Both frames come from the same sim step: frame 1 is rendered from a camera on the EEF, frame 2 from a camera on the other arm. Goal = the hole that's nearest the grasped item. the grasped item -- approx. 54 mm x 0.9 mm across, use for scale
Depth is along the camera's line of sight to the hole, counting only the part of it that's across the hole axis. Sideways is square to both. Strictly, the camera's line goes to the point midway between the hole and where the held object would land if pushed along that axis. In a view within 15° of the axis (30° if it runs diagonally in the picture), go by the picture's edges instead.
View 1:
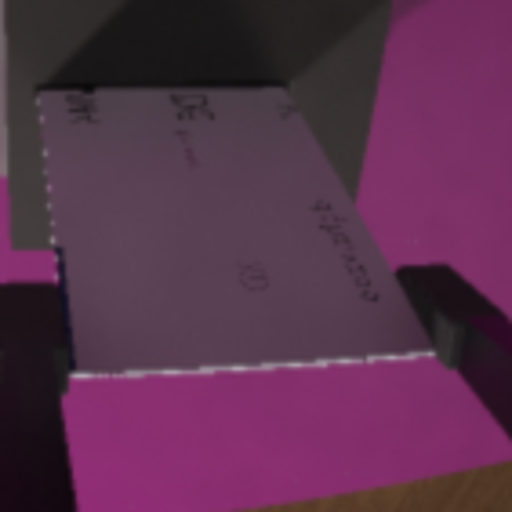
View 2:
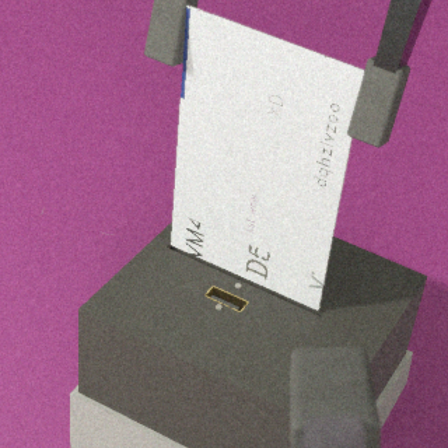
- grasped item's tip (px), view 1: [163, 90]
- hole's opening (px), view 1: [166, 89]
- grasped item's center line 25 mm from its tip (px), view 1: [184, 147]
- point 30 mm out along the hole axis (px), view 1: [193, 160]
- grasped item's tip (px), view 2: [243, 276]
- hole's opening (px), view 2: [245, 278]
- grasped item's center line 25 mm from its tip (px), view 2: [251, 215]
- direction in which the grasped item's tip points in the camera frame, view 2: [-0.13, 0.77, 0.62]
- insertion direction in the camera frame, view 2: [-0.14, 0.77, 0.63]
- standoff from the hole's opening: 0 mm
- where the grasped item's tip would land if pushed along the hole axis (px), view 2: [243, 277]
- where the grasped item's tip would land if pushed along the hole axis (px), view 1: [163, 89]
